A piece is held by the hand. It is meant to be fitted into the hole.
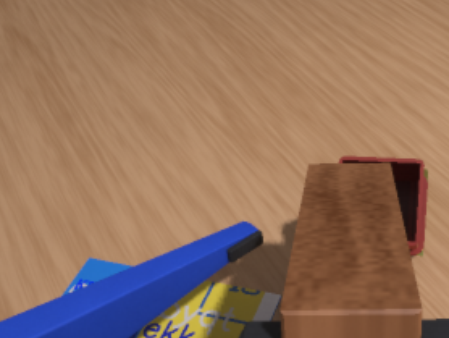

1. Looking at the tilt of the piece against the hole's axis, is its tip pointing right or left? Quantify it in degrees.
left, 6 degrees
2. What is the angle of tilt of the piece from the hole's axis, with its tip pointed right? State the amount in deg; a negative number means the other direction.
-6
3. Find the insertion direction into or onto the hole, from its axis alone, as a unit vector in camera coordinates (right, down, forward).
[0.11, 0.00, 0.99]
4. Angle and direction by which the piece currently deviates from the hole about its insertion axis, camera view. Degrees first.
3° counterclockwise
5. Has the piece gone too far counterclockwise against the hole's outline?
Yes
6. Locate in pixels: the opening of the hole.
[378, 200]
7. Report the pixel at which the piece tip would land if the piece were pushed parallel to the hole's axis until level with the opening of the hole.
[353, 204]
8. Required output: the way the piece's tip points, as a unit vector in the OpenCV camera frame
[0.00, -0.45, 0.90]
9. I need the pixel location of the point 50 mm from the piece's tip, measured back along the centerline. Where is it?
[350, 276]
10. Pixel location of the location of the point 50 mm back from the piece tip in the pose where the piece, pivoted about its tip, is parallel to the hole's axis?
[325, 176]
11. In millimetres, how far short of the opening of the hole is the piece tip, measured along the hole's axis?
Can't tell exactly when looking along the axis: about 0 to 15 mm. A look from the side would settle it.
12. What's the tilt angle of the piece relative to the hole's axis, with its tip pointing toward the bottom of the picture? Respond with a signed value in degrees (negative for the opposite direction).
-26
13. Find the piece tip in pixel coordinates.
[349, 201]
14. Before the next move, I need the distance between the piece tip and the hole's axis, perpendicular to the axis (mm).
8.3 mm
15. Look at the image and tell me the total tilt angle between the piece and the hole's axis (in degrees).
27 degrees
